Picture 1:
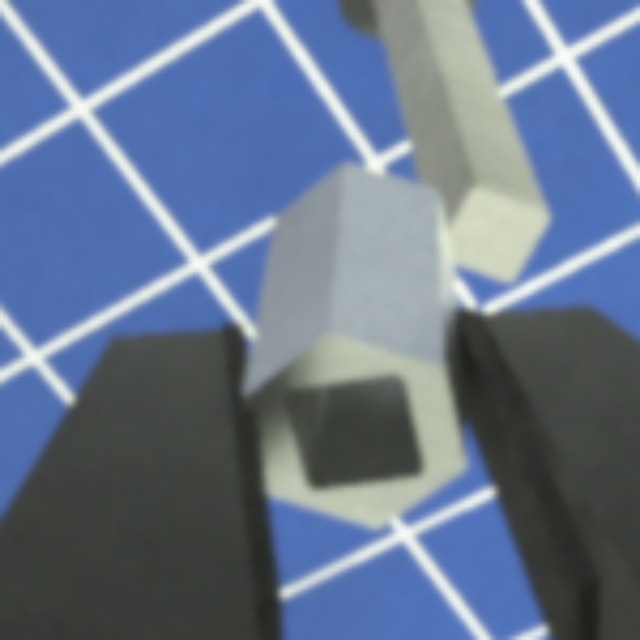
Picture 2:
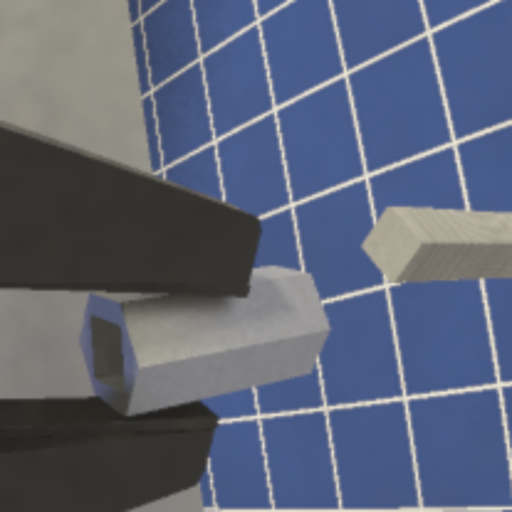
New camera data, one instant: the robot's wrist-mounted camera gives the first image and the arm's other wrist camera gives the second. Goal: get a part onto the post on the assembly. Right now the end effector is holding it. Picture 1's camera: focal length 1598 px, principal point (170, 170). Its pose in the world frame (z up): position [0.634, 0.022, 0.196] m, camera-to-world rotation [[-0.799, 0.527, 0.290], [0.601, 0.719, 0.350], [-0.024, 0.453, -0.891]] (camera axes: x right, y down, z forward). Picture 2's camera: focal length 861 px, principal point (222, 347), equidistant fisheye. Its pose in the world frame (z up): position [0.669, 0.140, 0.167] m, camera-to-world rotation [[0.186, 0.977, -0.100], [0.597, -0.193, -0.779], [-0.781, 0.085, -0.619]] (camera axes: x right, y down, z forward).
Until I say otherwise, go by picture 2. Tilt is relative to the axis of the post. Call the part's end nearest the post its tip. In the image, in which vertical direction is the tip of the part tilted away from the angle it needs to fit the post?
Up
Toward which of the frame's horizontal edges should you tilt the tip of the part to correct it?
Toward the bottom edge
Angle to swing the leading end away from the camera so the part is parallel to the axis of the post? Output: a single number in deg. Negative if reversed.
5
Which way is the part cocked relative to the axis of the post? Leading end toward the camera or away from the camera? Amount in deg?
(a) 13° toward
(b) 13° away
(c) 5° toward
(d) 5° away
c
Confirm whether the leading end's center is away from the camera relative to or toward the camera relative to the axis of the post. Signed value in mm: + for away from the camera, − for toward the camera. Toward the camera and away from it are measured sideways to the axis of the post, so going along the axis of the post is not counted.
8
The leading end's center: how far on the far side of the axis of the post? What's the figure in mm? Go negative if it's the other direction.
8
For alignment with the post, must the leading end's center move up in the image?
Yes
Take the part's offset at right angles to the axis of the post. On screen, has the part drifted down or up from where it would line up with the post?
Down
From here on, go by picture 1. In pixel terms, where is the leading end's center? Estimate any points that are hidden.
(365, 244)
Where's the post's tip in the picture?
(492, 236)
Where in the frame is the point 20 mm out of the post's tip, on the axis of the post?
(542, 393)
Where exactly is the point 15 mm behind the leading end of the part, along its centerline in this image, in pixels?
(358, 357)
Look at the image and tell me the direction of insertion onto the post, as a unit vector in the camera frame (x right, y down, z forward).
[0.02, -0.45, 0.89]
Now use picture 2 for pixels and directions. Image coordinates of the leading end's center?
(294, 318)
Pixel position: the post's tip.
(390, 244)
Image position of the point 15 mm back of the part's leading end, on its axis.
(178, 340)
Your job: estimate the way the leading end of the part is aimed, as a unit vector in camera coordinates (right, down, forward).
[0.83, -0.17, 0.54]
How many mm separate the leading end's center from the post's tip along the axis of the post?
8 mm
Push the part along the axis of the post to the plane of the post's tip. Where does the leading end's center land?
(344, 314)
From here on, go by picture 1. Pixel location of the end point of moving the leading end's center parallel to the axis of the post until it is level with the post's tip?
(355, 188)
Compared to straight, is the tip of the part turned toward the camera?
No
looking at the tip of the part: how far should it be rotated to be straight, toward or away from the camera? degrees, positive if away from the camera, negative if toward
-4°
